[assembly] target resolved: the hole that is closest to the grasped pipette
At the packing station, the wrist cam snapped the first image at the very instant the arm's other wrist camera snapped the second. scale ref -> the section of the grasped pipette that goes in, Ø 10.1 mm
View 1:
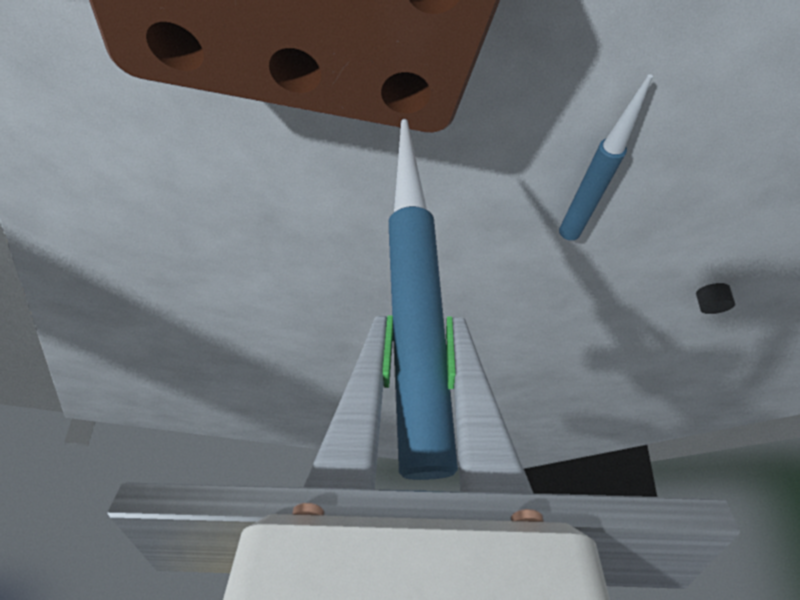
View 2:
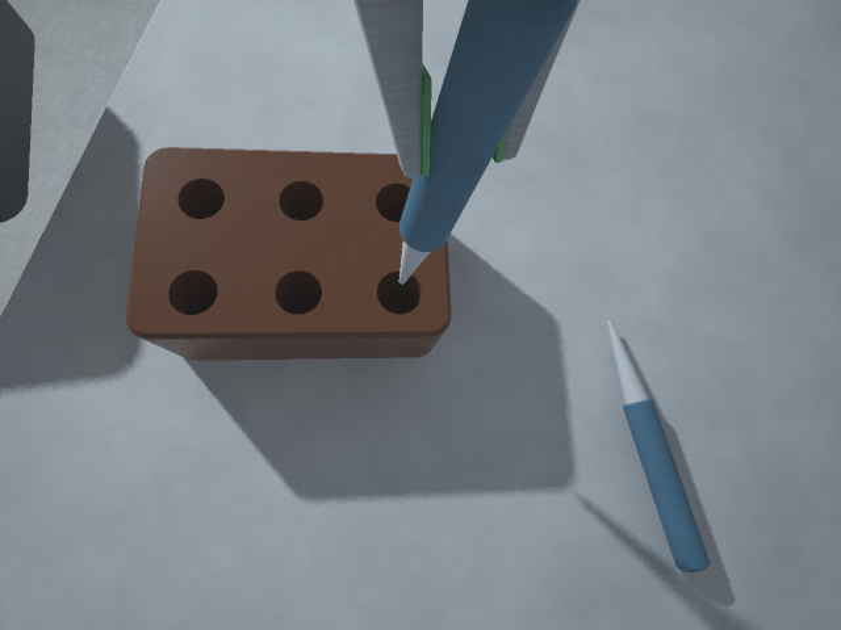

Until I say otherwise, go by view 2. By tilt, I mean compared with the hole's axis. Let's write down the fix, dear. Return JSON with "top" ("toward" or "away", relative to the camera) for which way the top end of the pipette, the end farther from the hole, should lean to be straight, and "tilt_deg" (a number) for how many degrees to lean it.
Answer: {"top": "toward", "tilt_deg": 2}
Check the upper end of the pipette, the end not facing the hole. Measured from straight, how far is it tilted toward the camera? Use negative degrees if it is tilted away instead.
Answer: -2°
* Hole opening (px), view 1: (405, 93)
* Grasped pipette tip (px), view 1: (404, 121)
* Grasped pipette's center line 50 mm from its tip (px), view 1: (413, 251)
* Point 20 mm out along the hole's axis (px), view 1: (404, 137)
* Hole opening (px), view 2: (399, 292)
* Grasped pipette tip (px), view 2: (401, 281)
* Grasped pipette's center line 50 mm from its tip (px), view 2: (432, 210)
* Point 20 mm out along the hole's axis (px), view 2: (403, 274)
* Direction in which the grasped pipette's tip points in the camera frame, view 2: [-0.17, 0.27, 0.95]
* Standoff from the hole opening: 13.0 mm
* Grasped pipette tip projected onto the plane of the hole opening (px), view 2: (399, 292)
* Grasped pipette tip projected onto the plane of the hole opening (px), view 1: (405, 93)
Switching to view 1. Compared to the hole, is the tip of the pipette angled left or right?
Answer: Left.
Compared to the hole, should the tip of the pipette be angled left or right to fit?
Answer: Right.
